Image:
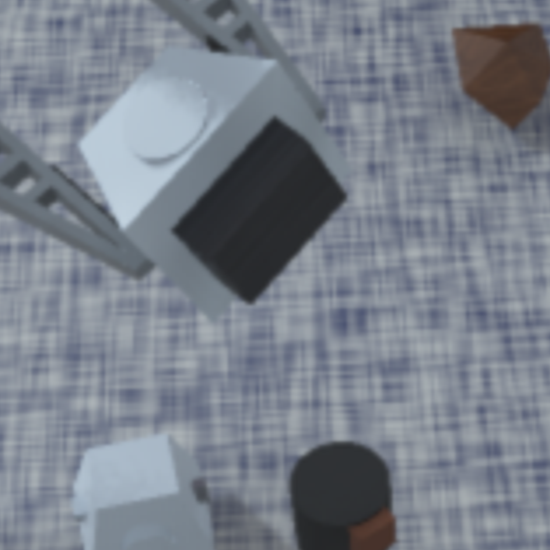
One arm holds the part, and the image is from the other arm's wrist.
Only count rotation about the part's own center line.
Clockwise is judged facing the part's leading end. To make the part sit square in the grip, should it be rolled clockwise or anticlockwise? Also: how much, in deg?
13° clockwise
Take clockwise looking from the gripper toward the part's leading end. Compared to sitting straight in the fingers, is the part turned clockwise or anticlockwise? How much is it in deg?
13° clockwise
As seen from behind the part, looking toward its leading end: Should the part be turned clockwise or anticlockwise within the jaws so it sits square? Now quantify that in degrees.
13° anticlockwise
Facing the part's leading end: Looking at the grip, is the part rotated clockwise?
no
